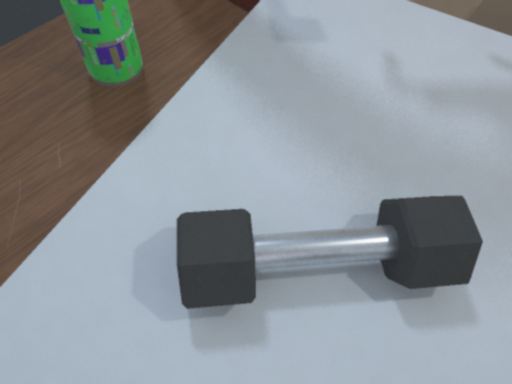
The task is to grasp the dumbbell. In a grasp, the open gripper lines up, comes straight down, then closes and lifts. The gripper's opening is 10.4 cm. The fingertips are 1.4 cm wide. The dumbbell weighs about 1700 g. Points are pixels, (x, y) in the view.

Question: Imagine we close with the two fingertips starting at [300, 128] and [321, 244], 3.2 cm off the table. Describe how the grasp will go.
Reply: A finger hits the dumbbell on the way in.
